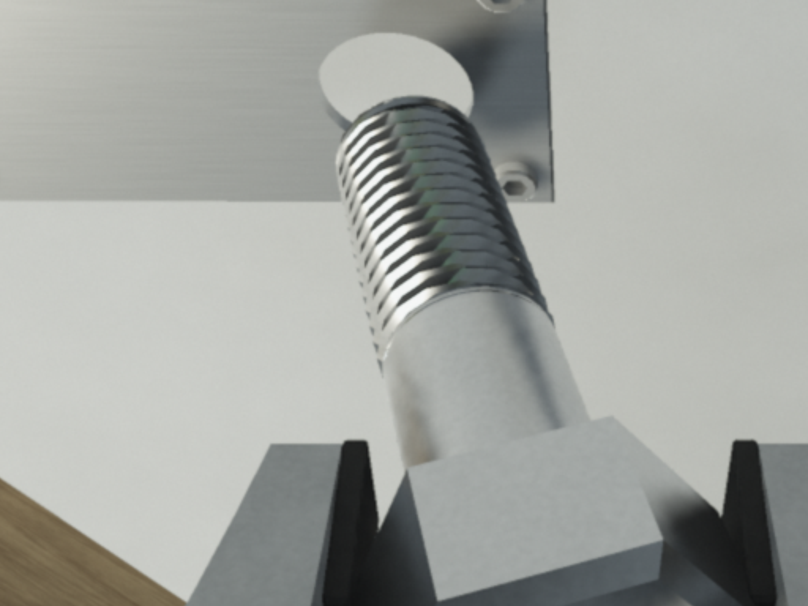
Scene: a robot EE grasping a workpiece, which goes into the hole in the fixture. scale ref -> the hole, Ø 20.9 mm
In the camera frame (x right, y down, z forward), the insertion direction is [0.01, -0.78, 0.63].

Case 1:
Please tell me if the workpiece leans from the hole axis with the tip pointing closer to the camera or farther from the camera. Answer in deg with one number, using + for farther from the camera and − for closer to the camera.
+16.0

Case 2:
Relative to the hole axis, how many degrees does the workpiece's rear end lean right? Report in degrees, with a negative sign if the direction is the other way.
+12.5

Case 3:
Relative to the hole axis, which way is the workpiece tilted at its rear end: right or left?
Right

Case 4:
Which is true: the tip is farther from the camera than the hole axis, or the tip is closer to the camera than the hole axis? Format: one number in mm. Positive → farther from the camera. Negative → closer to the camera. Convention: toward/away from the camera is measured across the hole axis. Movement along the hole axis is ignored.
+2.4

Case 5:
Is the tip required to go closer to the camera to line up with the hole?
Yes
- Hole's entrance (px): [395, 93]
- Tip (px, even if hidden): [409, 158]
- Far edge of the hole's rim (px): [388, 147]
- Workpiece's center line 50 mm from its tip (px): [484, 402]
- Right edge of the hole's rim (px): [472, 105]
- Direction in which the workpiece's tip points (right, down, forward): [-0.26, -0.59, 0.76]
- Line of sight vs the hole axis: 43.0 deg
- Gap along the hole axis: 9.2 mm
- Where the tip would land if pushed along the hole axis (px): [415, 110]
